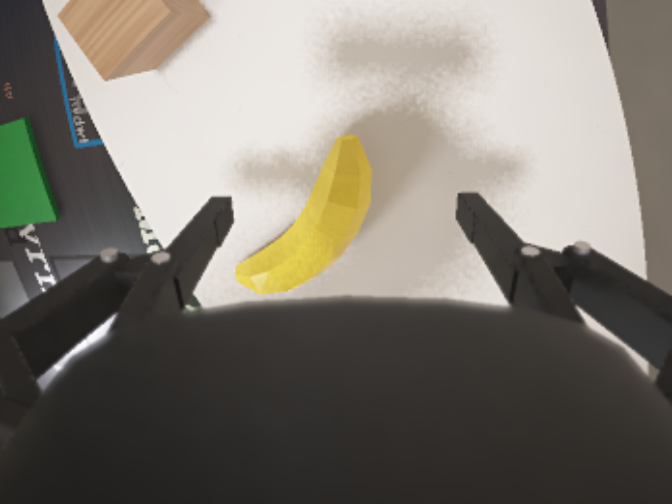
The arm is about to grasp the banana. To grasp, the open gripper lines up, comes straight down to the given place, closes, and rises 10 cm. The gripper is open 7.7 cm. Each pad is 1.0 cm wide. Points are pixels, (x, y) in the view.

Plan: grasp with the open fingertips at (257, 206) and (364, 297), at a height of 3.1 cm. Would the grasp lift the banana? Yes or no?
No
